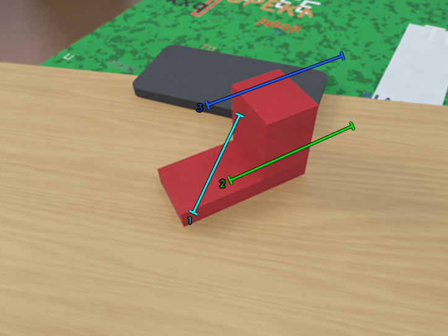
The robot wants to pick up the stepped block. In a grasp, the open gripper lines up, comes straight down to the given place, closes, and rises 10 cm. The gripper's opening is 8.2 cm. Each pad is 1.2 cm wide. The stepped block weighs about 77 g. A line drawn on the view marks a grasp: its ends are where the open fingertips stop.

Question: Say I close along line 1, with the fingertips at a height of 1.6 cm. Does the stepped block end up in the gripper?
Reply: No.
